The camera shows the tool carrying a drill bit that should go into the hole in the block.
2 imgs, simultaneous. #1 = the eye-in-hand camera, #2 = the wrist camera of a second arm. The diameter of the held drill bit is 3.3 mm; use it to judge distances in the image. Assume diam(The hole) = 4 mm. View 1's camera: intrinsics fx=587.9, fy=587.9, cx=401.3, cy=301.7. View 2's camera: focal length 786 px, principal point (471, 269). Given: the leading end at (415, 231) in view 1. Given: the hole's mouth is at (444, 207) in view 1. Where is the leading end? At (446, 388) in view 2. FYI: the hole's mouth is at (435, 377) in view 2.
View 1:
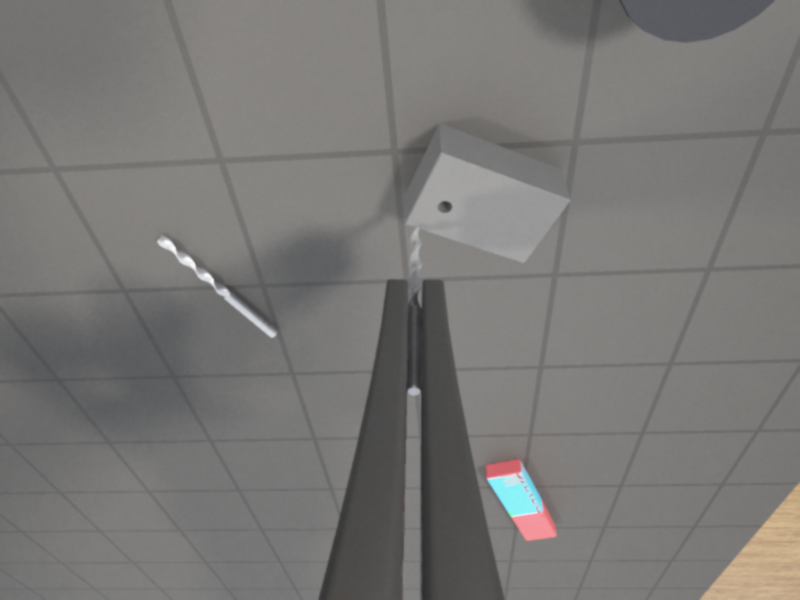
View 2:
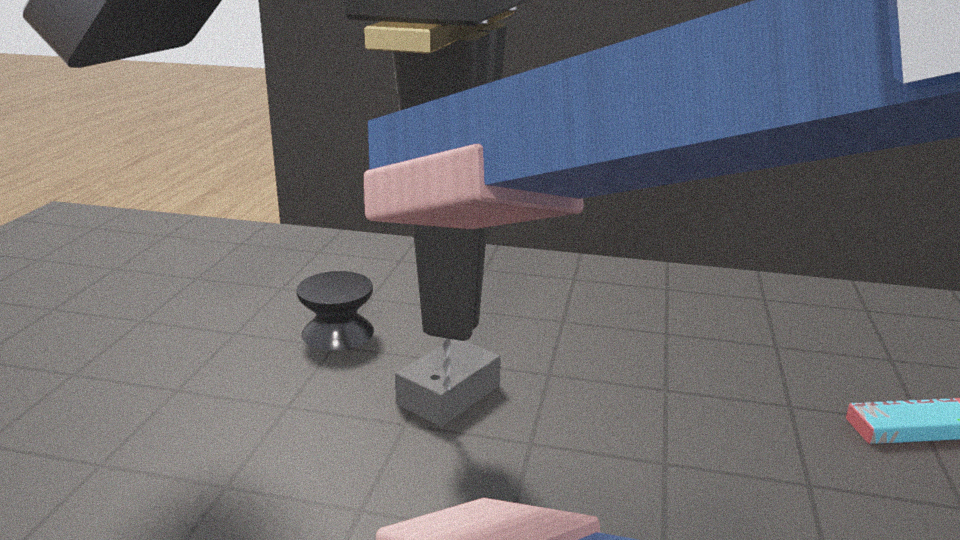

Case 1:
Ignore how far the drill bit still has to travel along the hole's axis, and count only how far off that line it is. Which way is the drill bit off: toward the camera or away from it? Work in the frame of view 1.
Away from the camera, 7.0 mm.
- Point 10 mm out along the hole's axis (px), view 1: (445, 230)
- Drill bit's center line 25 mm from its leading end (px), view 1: (415, 295)
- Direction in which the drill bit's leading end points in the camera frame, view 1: [0.02, -0.72, 0.70]
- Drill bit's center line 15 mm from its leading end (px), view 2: (446, 354)
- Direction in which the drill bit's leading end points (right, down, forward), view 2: [-0.01, 0.91, 0.42]
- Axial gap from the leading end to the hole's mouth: 1.2 mm
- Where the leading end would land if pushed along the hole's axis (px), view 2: (446, 390)
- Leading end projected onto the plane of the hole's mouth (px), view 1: (415, 228)
